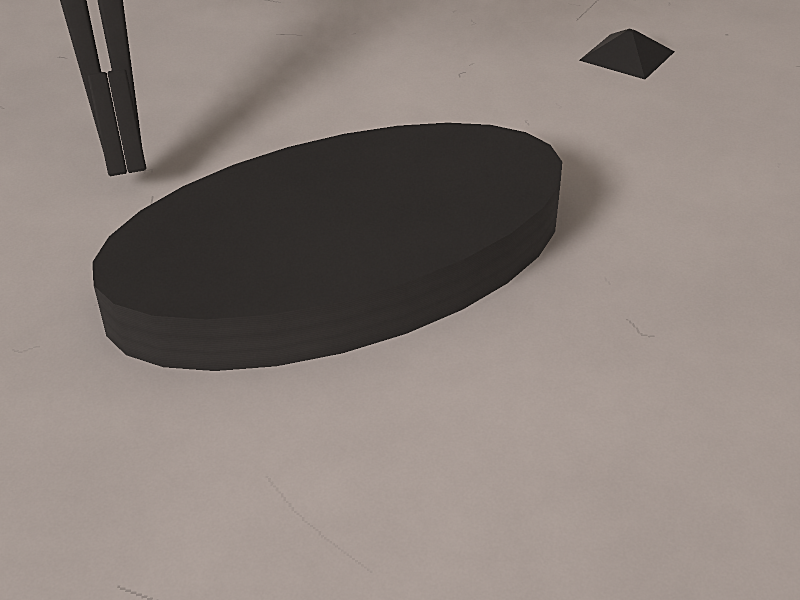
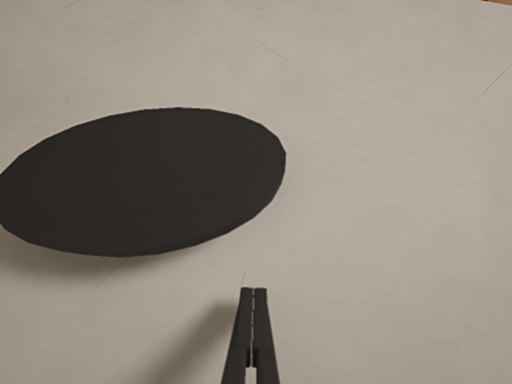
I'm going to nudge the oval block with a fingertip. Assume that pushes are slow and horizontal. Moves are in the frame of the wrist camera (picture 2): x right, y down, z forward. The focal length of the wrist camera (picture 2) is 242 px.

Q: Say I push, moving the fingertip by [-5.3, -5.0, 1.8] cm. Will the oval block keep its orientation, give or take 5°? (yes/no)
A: yes

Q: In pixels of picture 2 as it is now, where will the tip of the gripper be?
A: [159, 193]
